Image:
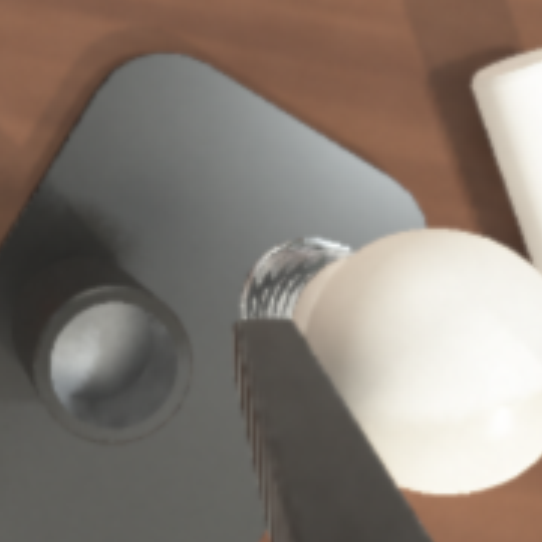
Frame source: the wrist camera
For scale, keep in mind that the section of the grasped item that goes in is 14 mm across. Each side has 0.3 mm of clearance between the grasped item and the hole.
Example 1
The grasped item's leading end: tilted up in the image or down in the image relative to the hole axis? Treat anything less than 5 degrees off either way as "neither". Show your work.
Leading end at [300, 303]
30 mm back along its center line: [444, 363]
If it were straight, that would be at [406, 365]
The difference has a component of 1.3 px up in the image
At about 11.69 px/mm, that's 1.3 / 11.69 = 0.1 mm
Its tail end leans asin(0.1 / 30) = 0° that way
Answer: neither

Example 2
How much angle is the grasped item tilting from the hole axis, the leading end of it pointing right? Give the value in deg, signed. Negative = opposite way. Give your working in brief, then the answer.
Leading end at [300, 303]
30 mm back along its center line: [444, 363]
If it were straight, that would be at [406, 365]
The difference has a component of 39.3 px right
At about 11.59 px/mm, that's 39.3 / 11.59 = 3.4 mm
Its tail end leans asin(3.4 / 30) = 7° that way, so its leading end points left
Answer: -7

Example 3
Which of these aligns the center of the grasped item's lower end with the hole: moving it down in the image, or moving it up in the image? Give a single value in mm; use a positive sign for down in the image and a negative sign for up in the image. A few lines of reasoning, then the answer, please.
Leading end at [300, 303], hole at [114, 366]
Gap along the axis ≈ 15.5 mm
Pushed straight in, it lands at [259, 279]
Its miss has a component of 84.9 px up in the image
Scale that way ≈ 8.72 px/mm
Offset = 84.9 / 8.72 = 9.7 mm
Answer: 9.7

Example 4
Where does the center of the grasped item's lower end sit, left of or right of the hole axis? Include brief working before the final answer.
Leading end at [300, 303], hole at [114, 366]
Gap along the axis ≈ 15.5 mm
Pushed straight in, it lands at [259, 279]
Its miss has a component of 144.7 px right
Scale that way ≈ 8.71 px/mm
Offset = 144.7 / 8.71 = 16.6 mm
Answer: Right
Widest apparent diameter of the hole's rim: 128 px
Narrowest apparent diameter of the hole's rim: 124 px
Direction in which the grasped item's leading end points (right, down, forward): [-0.17, -0.07, 0.98]
